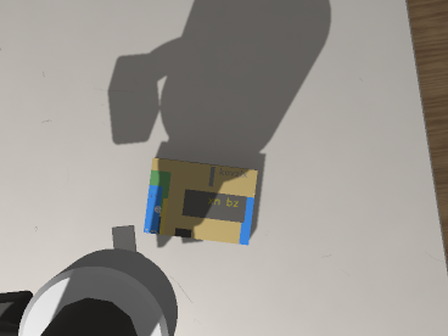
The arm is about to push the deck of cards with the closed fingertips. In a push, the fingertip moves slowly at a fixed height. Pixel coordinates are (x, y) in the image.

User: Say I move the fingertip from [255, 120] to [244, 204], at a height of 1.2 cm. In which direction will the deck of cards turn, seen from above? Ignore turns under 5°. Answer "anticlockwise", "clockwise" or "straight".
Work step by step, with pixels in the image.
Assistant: In the image, it goes mostly down.
The center of mass is at [201, 200].
The push's line passes right of the center of mass.
Pushing down, right of the center of mass, turns it clockwise.
Answer: clockwise
